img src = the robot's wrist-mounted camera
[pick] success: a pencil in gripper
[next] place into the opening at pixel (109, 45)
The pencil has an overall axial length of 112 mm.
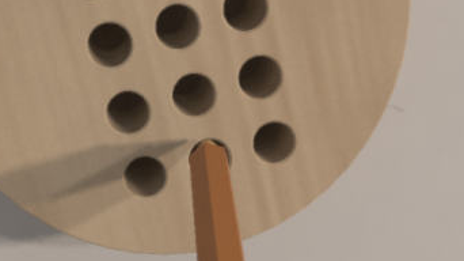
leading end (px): (206, 140)
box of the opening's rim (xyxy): [87, 22, 131, 67]
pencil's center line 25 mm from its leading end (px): (211, 185)
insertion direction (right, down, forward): [-0.08, -0.37, 0.93]
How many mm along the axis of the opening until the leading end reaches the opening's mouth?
Unclear when looking along the axis: roughly 0 to 16 mm. A look from the side would help.
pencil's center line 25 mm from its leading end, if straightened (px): (220, 168)
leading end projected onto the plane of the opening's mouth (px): (204, 136)
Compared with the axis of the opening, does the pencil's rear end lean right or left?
left
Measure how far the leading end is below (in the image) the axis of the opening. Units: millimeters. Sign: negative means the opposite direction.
19.8
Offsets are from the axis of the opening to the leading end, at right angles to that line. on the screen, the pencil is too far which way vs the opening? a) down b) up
a
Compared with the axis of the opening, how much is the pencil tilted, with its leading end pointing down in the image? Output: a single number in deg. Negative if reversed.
-8
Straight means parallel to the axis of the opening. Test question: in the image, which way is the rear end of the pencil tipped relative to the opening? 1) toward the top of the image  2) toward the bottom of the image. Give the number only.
2
